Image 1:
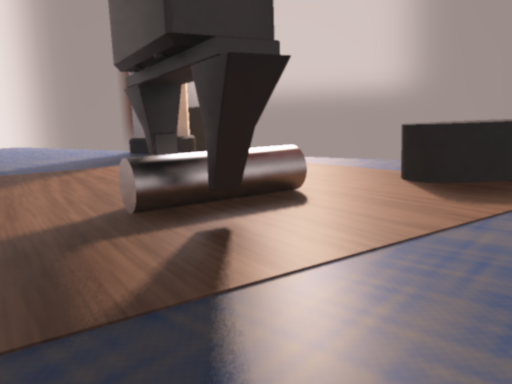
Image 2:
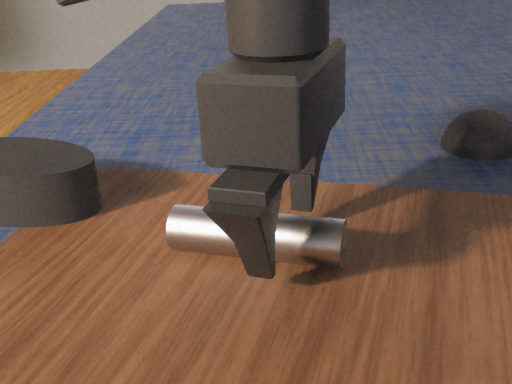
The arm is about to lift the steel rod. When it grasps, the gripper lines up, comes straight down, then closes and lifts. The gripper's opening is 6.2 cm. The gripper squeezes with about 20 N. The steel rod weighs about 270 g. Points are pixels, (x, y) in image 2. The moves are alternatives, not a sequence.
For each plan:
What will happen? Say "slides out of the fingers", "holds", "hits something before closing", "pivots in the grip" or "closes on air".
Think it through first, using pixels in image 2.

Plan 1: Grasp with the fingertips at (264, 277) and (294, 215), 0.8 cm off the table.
Way in: clear.
The fingers overlap it by 1.5 cm from their tips.
Width at the pads: 2.2 cm
Once gripped, the pads press on it head-on.
Weight: about 270 g
Center of mass: (256, 234), 1.2 cm horizontally from the middle of where it's gripped
The pads can hold that.
Answer: holds

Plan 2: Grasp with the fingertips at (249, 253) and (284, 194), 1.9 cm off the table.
Way in: clear.
The fingers overlap it by 0.4 cm from their tips.
They meet a corner or a slope.
That's too steep for friction to hold.
Answer: slides out of the fingers

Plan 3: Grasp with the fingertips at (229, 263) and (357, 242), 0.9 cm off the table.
Way in: clear.
The fingers overlap it by 1.4 cm from their tips.
They meet a corner or a slope.
That's too steep for friction to hold.
Answer: slides out of the fingers
